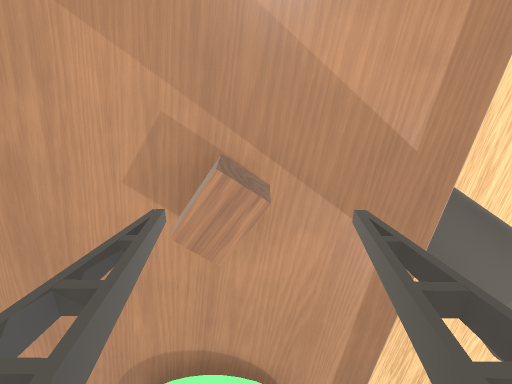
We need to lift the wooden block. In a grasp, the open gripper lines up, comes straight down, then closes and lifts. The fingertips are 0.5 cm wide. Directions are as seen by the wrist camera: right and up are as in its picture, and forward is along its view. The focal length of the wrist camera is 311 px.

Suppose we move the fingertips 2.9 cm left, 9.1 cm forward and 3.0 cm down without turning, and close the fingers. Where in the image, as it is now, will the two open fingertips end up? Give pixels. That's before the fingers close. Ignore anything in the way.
(161, 248) and (268, 249)

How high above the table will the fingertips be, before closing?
1.9 cm

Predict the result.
It slips out as the fingers close.

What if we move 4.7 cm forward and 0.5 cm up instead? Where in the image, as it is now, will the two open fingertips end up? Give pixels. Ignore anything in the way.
(190, 198) and (326, 199)

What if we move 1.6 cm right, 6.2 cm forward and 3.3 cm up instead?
(224, 152) and (348, 152)
